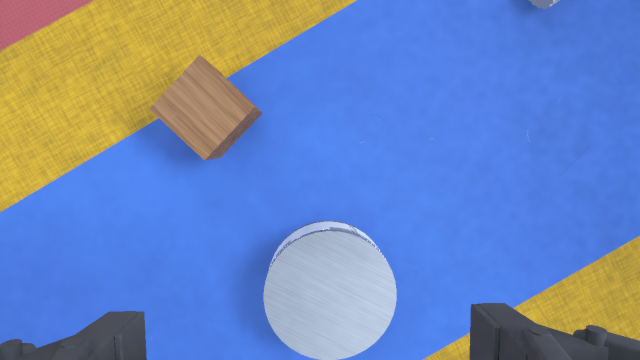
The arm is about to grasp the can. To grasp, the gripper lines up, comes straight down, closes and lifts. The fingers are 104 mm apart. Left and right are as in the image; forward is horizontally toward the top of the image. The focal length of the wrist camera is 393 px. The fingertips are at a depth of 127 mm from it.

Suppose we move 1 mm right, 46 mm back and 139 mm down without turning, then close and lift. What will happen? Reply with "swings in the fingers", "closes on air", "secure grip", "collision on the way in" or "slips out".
collision on the way in

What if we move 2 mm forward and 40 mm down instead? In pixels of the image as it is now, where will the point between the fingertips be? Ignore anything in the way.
(309, 289)

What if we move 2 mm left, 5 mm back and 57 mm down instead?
(304, 292)

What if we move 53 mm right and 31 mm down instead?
(439, 301)

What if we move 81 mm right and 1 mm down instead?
(556, 337)

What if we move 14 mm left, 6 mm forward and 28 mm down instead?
(273, 291)

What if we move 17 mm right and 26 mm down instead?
(353, 308)
